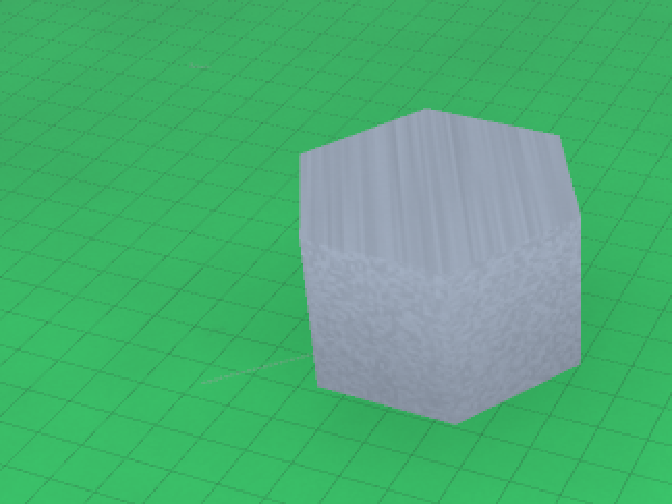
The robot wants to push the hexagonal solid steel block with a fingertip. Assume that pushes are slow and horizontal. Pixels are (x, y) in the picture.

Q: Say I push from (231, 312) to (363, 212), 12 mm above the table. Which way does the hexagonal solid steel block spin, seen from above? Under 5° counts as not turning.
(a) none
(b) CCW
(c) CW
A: c

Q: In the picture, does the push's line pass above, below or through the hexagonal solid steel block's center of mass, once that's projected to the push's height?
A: Above it

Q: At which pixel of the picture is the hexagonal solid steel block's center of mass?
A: (440, 259)

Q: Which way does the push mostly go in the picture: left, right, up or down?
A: right
